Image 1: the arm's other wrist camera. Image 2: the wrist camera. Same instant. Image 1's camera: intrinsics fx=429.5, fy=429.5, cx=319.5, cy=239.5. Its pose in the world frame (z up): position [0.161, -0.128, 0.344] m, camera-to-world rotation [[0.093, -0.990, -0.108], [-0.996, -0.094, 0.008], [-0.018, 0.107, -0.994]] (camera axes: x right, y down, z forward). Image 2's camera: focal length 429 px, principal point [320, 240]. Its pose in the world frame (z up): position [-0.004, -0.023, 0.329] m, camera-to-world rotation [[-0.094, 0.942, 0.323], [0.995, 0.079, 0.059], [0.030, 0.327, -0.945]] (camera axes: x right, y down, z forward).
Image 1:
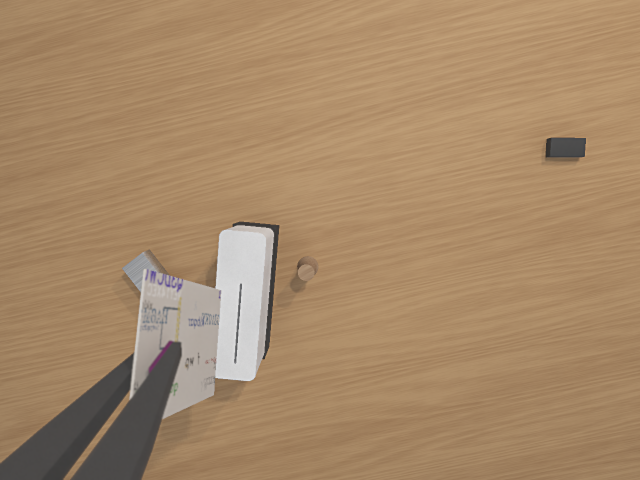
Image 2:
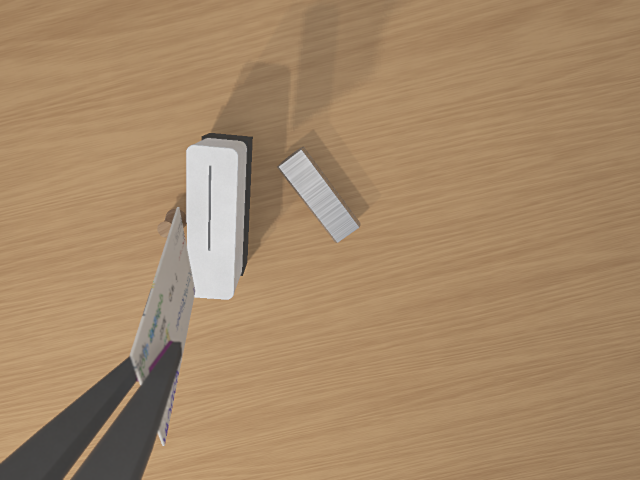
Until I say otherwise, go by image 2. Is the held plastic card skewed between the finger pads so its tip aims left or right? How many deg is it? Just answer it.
Left, 5°

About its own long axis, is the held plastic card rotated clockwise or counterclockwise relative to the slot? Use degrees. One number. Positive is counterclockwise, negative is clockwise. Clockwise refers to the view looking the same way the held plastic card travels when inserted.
5

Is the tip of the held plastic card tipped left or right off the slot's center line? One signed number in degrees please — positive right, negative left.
-4

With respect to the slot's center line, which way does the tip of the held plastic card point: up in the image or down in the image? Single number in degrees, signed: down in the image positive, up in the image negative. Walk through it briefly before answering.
Tip at [187, 251]
50 mm back along its center line: [168, 326]
If it were straight, that would be at [153, 296]
The difference has a component of 33.8 px down in the image
At about 2.22 px/mm, that's 33.8 / 2.22 = 15.2 mm
Its back end leans asin(15.2 / 50) = 18° that way, so its tip points up in the image
So: -18

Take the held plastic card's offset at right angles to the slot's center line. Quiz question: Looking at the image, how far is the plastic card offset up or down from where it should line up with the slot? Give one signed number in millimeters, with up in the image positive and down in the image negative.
-7.4 mm

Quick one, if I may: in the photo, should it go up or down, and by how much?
Up, 7.4 mm

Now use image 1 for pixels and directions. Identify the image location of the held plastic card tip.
[217, 341]

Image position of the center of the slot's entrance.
[238, 323]

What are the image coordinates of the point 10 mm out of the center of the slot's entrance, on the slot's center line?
[234, 328]

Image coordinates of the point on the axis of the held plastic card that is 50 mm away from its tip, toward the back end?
[179, 344]

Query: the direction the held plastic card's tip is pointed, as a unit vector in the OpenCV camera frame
[0.08, 0.20, 0.98]

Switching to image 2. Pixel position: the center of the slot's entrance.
[209, 209]

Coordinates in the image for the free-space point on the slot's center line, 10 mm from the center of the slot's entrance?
[206, 213]

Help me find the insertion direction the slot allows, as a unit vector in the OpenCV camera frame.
[-0.03, -0.33, 0.94]

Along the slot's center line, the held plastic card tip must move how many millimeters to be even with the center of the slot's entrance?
54.5 mm

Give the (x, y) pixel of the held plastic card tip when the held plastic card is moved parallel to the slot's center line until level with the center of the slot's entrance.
[209, 221]

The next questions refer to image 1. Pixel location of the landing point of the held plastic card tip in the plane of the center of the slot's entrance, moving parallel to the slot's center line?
[238, 312]

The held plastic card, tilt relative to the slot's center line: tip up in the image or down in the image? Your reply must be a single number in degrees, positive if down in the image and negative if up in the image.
18

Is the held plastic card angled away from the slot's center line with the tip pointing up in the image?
No
